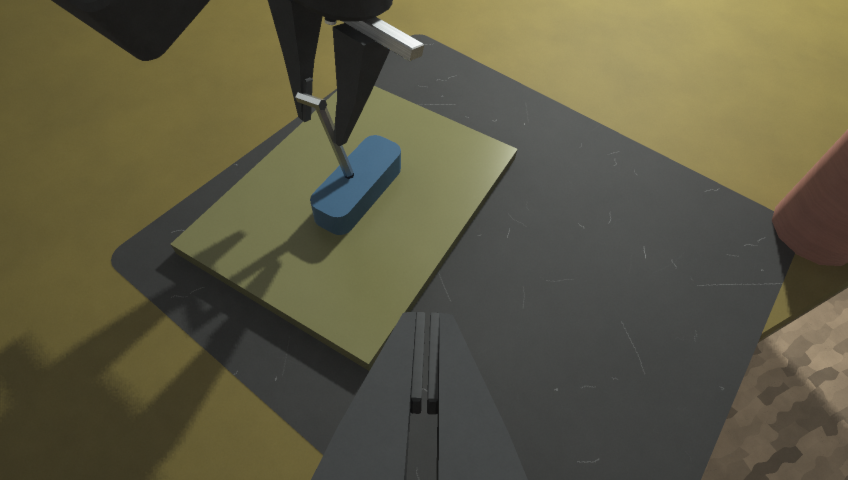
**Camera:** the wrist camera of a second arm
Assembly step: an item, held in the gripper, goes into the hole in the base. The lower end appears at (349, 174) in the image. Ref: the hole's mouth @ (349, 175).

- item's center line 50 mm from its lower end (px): (317, 99)
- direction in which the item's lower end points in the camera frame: [0.21, 0.67, 0.71]
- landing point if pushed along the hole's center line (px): (349, 176)
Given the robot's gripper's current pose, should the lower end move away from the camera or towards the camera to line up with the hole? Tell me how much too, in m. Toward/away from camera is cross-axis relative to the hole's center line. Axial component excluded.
away, 0.0008 m
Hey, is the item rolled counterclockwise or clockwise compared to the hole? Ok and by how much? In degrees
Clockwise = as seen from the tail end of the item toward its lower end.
Unclear from this view: probably between 20° clockwise and 12° counterclockwise. I'd look again from closer, or from another side.
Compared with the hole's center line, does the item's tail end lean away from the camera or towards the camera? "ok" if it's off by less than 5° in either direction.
away
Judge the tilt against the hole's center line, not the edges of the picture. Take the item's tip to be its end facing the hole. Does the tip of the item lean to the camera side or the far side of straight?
It leans to the camera side, by 11°.
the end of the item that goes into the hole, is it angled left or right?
right
